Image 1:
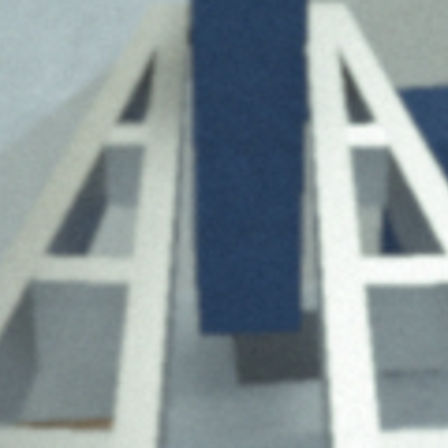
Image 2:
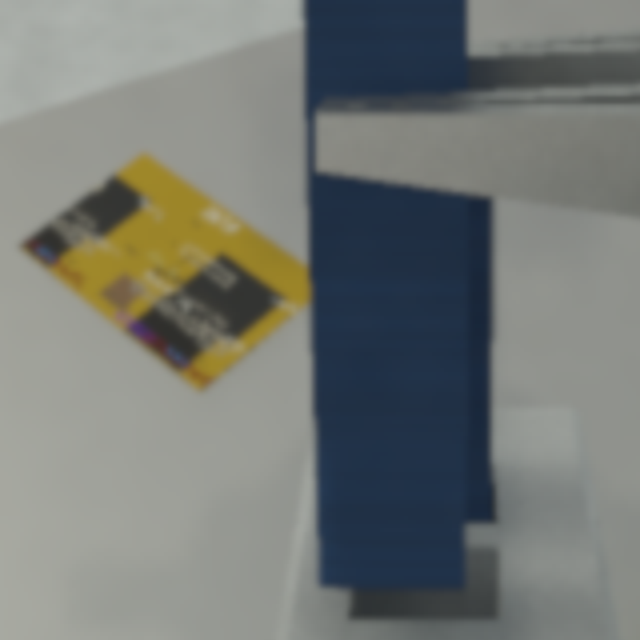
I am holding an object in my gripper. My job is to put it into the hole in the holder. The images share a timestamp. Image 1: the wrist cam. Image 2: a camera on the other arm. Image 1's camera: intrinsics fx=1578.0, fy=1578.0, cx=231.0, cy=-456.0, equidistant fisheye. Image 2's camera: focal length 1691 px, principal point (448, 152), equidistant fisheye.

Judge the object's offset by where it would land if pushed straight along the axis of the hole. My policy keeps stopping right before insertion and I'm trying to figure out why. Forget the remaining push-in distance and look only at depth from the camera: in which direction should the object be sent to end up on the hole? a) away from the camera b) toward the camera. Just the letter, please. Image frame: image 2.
a

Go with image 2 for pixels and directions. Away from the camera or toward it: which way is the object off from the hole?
toward

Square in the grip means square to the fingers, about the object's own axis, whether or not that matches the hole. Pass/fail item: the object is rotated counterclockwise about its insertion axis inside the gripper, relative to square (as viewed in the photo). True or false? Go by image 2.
True

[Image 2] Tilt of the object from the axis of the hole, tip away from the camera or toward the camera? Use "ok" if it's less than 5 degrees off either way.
ok

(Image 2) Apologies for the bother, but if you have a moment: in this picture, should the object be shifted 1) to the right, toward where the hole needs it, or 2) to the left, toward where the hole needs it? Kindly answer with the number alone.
1

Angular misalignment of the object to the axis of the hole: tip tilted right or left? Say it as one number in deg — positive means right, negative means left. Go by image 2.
0
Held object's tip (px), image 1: (246, 304)
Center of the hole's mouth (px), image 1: (287, 346)
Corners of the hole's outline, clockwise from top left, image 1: (228, 314), (334, 308), (348, 378), (237, 386)
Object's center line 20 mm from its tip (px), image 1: (246, 171)
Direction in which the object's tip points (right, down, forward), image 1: [0.00, 0.97, 0.24]
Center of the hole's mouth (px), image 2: (426, 582)
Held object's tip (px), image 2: (394, 557)
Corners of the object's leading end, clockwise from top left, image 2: (333, 526), (460, 526), (460, 589), (325, 588)
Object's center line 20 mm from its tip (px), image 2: (391, 329)
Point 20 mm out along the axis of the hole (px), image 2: (425, 366)
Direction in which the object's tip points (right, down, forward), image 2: [0.00, 0.96, 0.26]
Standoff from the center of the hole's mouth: 5.0 mm
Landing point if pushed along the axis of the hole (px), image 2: (395, 609)
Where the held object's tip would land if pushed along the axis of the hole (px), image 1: (245, 334)
